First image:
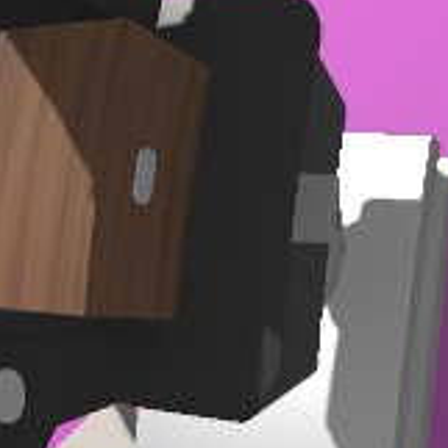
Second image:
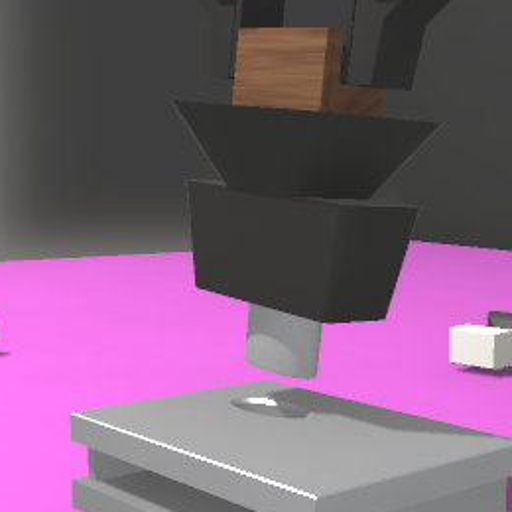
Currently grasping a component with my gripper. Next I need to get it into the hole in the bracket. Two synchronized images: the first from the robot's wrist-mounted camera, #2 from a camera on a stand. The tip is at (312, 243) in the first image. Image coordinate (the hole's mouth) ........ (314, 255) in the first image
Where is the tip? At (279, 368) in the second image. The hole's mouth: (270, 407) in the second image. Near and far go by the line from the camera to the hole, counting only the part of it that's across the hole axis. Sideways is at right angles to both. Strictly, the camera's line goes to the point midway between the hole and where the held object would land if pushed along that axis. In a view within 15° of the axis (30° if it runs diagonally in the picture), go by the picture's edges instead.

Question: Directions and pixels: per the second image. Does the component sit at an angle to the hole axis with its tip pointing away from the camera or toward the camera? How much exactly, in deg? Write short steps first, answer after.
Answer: If it were straight, the component would be seen about 79° from end-on
It's seen about 78° from end-on
Its tail end leans 79 - 78 = 1° toward the camera, so its tip points away from the camera
So: Away, 1°
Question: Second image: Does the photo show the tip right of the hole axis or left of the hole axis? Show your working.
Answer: Tip at (279, 368), hole at (270, 407)
Gap along the axis ≈ 8.9 mm
Pushed straight in, it lands at (279, 404)
Its miss has a component of 9.0 px right
Scale that way ≈ 4.14 px/mm
Offset = 9.0 / 4.14 = 2.2 mm
So: Right
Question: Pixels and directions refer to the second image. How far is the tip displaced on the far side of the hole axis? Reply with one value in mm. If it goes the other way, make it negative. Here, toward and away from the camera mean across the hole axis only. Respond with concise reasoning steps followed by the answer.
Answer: The second image: tip at (279, 368), hole at (270, 407)
The first image: tip at (312, 243), hole at (314, 255)
Let g be the gap along the axis, d the offset away from the second image's camera, and s the offset to the right in the second image
s ≈ 2.2 mm
In the second image it looks 9.4 mm out along the axis: 0.97 g + 0.23 d = 9.4
In the first image it looks -2.0 mm across the axis (down is positive): -0.9 d + 0.43 s = -2.0
Solving: g = 8.9 mm, d = 3.3 mm
So: 3.3
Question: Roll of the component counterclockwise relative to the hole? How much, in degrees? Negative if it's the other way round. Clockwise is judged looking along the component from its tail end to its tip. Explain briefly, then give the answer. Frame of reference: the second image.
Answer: Across its tip, its midline runs from (263, 370) to (295, 367)
Matched to the hole, that would run from (263, 370) to (295, 367)
So it's rolled about 0°
So: 0
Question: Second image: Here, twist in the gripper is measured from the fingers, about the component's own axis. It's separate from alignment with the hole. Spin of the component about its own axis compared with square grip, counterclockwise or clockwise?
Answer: Clockwise
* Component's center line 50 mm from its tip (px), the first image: (174, 203)
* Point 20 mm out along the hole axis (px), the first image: (268, 235)
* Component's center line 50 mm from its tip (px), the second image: (300, 162)
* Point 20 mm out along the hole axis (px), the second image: (270, 325)
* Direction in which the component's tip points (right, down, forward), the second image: [-0.08, 0.98, 0.16]
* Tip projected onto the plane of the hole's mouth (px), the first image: (331, 251)
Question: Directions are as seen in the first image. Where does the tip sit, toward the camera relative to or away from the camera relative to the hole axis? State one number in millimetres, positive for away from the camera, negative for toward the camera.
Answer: -3.3
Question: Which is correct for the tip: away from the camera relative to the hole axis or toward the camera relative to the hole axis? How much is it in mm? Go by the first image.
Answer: Toward, 3.3 mm
